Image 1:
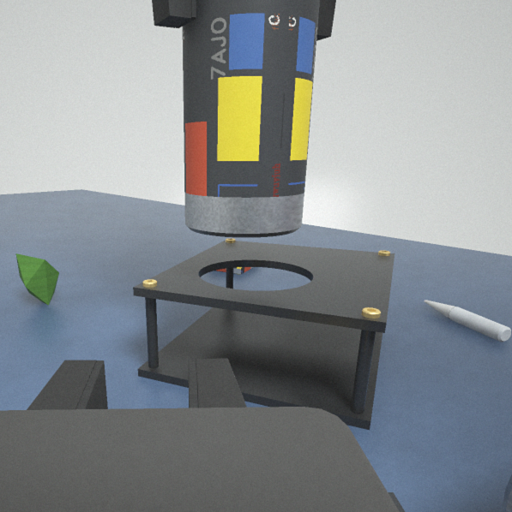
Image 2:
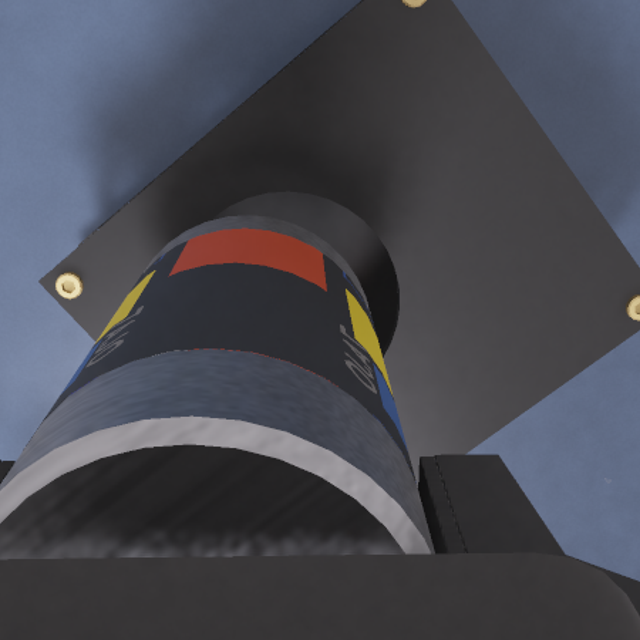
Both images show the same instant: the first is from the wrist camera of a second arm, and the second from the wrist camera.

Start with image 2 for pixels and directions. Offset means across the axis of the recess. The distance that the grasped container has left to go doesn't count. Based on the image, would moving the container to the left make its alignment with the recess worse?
Yes
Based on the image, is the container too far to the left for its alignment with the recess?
Yes
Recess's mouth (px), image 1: (254, 273)
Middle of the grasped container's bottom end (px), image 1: (242, 227)
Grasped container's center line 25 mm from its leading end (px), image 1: (244, 171)
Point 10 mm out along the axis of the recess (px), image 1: (255, 253)
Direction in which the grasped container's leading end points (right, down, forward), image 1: [0.01, 0.94, 0.35]
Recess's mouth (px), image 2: (287, 304)
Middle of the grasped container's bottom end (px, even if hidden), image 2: (250, 333)
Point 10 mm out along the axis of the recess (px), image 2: (287, 316)
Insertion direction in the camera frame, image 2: [-0.02, -0.33, 0.94]
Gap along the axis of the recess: 23.1 mm
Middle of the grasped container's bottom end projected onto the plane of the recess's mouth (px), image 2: (255, 304)
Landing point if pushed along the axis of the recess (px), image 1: (241, 275)
